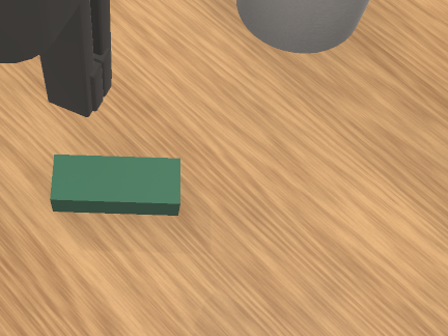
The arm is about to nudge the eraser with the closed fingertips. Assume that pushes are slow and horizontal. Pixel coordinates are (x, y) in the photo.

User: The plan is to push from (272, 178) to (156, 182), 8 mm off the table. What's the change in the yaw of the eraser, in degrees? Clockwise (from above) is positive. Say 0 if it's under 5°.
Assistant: 0

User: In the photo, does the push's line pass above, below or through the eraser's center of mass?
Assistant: Through it

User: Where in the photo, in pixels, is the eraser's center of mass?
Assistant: (116, 185)

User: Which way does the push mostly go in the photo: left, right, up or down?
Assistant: left
